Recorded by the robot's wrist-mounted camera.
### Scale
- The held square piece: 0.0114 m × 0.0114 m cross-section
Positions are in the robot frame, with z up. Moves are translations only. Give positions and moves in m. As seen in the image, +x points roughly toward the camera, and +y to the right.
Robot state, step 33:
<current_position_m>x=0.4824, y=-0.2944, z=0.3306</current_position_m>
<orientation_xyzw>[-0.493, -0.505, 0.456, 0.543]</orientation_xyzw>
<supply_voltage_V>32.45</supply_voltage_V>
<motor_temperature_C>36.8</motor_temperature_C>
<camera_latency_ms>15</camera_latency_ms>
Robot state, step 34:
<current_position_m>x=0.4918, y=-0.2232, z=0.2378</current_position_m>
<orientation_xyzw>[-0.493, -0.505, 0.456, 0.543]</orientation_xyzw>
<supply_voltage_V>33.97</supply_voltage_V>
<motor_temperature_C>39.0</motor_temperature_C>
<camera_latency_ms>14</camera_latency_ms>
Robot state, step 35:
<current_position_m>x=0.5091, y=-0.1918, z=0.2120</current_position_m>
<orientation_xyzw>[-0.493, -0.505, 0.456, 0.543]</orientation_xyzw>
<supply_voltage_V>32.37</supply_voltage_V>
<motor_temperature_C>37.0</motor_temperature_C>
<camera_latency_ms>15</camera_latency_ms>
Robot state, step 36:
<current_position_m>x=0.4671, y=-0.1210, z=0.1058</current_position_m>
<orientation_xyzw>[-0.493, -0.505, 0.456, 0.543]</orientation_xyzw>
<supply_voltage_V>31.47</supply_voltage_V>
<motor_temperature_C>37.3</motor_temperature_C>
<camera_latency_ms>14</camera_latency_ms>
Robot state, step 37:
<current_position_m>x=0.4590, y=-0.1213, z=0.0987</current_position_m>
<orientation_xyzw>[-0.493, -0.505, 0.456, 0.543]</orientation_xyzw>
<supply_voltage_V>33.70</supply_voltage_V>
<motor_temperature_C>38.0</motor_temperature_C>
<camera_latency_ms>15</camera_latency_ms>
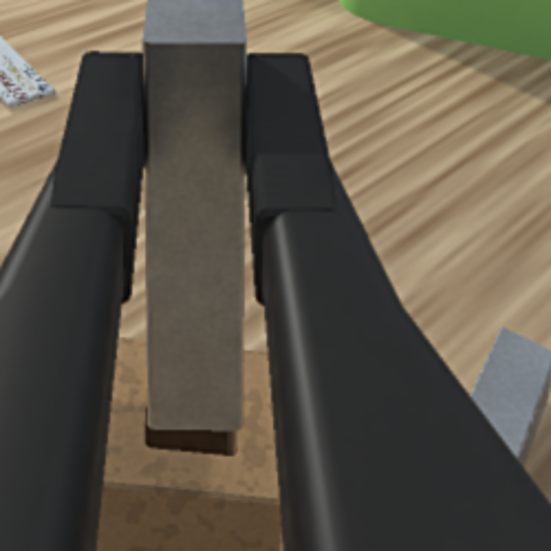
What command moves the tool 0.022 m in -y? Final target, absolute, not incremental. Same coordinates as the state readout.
x=0.4590, y=-0.1433, z=0.0987
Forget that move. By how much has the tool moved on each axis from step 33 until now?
x=-0.0234, y=0.1731, z=-0.2319
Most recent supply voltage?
33.70 V
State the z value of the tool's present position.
0.0987 m
